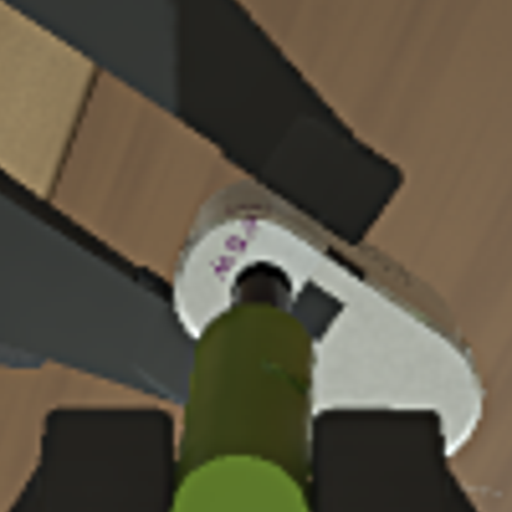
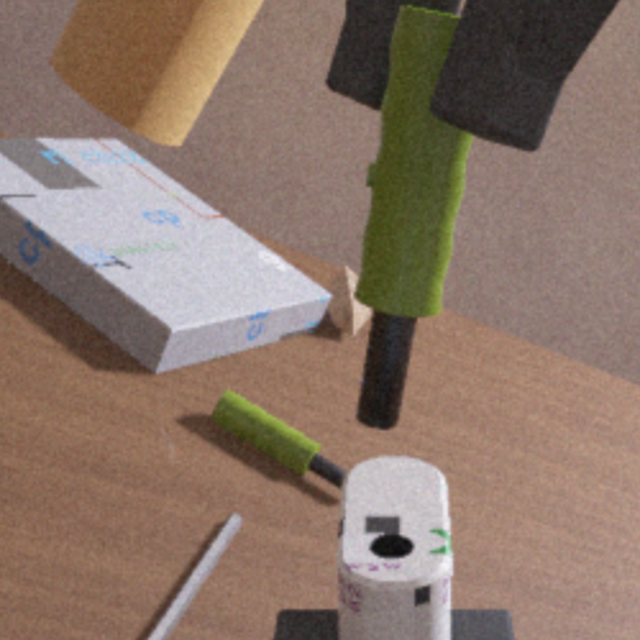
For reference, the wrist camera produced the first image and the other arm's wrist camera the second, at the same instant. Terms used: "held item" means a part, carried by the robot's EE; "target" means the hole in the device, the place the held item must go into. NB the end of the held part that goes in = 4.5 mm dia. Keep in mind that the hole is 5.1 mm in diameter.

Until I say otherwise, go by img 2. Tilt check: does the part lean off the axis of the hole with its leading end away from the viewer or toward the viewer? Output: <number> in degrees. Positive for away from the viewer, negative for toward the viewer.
-5

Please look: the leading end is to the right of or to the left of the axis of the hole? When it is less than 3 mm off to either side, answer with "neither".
neither

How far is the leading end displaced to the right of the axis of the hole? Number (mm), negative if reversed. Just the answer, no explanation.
-1.5

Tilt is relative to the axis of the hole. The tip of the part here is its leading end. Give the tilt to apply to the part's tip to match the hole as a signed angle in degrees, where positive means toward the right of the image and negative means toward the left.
+10°

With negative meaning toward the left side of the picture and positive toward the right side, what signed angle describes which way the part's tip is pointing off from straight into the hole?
-10°
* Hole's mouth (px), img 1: (262, 291)
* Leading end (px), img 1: (260, 301)
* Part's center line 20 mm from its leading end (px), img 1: (251, 401)
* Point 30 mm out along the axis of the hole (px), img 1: (256, 355)
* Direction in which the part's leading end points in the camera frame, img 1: [0.03, -0.34, 0.94]
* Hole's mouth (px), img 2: (391, 546)
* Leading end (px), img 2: (376, 421)
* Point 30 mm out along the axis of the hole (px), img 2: (390, 289)
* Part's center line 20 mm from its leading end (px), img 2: (410, 225)
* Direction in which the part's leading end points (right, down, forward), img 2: [-0.17, 0.86, 0.48]
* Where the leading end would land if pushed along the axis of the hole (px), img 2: (378, 550)
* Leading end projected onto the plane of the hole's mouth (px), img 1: (263, 271)
